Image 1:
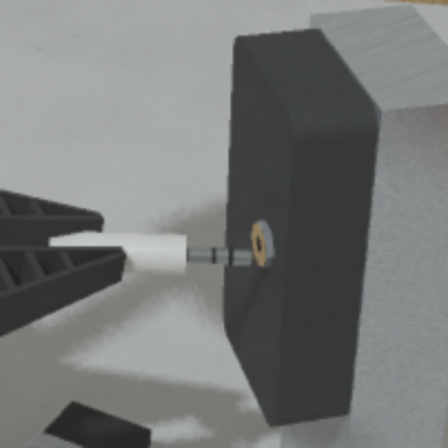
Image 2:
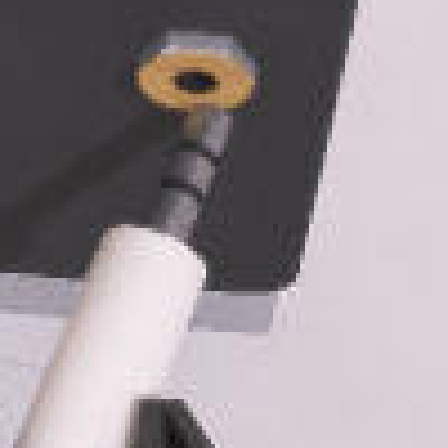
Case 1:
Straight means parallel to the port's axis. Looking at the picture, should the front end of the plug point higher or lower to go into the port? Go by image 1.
higher
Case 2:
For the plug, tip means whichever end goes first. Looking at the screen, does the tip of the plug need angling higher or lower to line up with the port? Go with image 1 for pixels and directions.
Higher
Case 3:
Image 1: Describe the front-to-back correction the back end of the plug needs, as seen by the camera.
Leaning toward the camera
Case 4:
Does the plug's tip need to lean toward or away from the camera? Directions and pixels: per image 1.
It needs to lean away from the camera.
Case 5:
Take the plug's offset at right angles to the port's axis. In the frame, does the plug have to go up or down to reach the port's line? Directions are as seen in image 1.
It has to go up in the frame.
